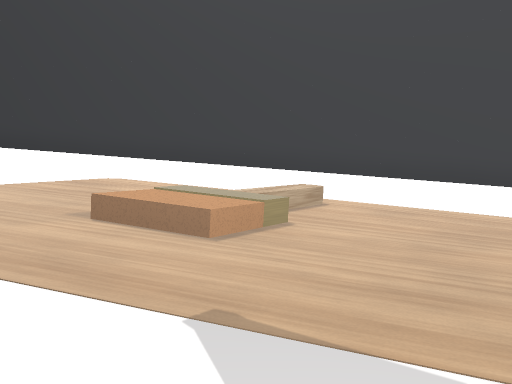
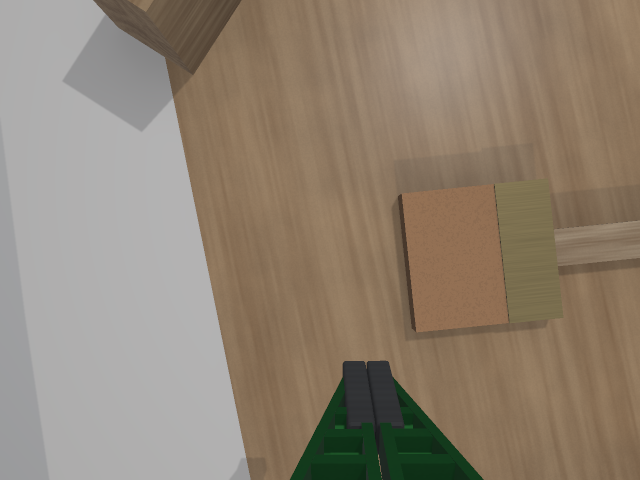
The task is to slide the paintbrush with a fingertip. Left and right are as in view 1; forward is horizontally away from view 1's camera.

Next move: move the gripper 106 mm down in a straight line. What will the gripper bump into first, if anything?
Nothing
